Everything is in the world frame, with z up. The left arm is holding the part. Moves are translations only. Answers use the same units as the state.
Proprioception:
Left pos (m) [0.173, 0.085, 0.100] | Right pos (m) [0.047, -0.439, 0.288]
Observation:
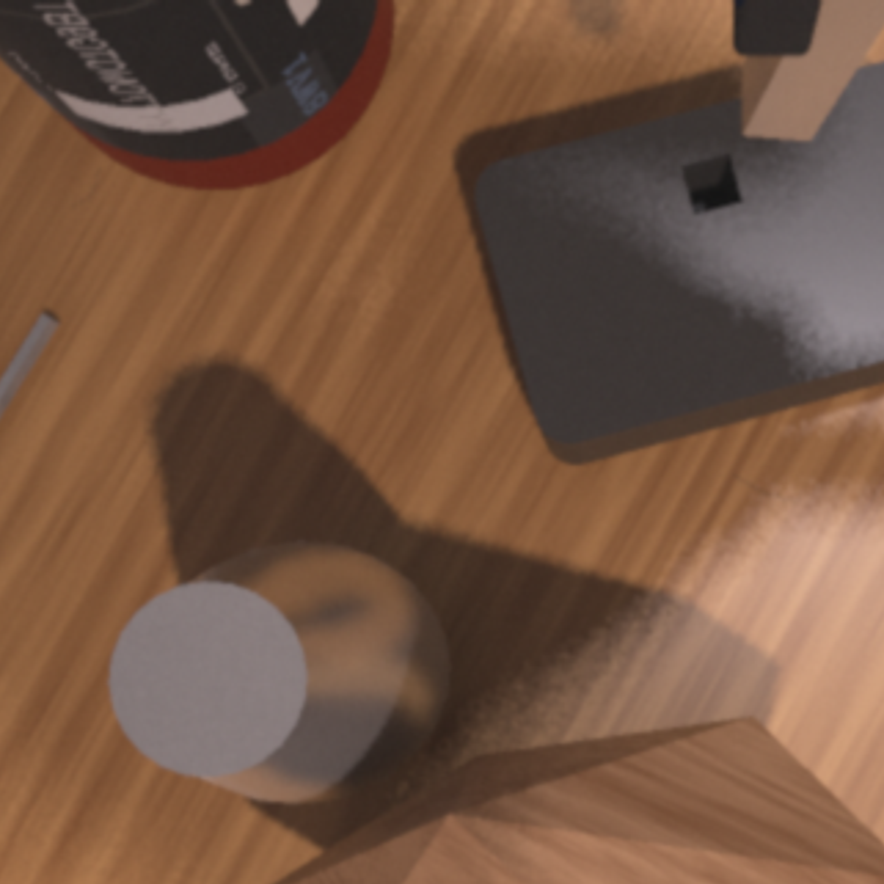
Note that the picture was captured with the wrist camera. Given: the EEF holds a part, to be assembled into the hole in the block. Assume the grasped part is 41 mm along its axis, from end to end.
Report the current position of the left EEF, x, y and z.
[0.173, 0.085, 0.100]
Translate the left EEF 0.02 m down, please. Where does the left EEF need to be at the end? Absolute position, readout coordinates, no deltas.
[0.173, 0.085, 0.080]
